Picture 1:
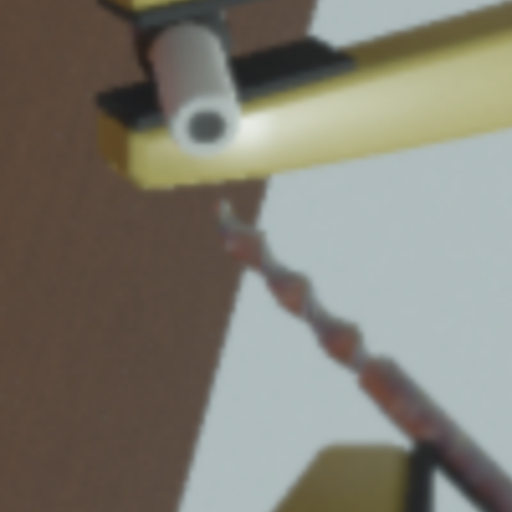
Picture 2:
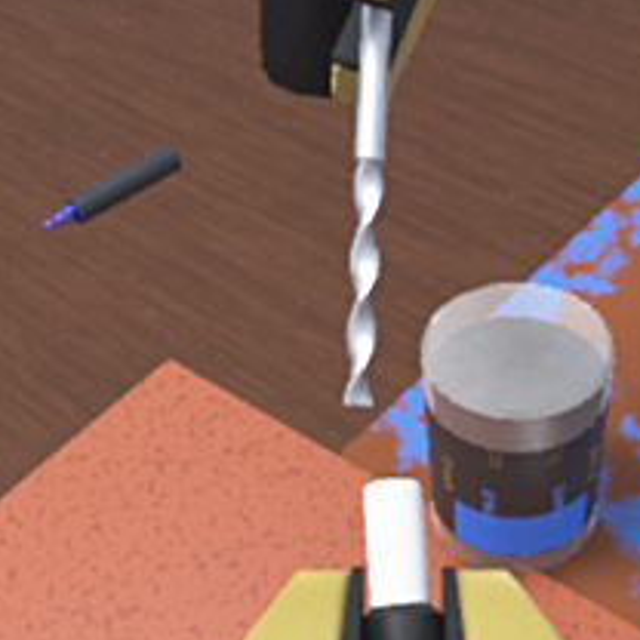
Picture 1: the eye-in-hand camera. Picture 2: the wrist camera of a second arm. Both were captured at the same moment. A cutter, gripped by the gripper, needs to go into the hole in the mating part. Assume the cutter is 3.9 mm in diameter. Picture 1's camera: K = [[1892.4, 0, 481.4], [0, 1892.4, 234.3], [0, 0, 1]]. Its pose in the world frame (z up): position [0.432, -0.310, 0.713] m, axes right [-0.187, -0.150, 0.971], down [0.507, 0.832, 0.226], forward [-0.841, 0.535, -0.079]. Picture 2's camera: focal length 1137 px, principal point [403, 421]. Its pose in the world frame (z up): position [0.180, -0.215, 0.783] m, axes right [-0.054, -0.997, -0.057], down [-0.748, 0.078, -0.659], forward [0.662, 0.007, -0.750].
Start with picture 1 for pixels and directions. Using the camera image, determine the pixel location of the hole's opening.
[206, 127]
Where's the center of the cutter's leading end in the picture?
[223, 217]
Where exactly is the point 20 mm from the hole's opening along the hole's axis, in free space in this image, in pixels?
[236, 237]
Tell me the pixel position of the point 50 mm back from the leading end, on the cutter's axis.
[485, 485]
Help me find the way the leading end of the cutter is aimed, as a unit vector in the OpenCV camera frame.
[-0.51, -0.42, 0.75]
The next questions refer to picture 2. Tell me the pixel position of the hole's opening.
[392, 485]
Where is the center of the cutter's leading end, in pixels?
[357, 405]
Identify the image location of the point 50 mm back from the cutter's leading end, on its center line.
[376, 23]
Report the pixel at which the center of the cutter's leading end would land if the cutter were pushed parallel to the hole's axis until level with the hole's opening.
[363, 487]
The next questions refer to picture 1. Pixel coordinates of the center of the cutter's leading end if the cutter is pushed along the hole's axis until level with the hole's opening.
[207, 158]
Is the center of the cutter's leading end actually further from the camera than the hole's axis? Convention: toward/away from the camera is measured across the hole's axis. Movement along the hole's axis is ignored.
Yes
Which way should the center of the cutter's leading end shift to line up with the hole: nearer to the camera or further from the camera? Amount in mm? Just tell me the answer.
Nearer, 3.7 mm
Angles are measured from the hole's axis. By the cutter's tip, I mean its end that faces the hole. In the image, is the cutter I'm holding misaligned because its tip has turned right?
No
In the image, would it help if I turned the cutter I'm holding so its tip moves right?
Yes
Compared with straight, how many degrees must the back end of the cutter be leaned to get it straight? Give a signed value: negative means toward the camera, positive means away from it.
+3°
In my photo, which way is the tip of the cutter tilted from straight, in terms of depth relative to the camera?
Away from the camera
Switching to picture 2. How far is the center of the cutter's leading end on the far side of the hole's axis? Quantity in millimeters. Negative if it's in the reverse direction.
-0.2
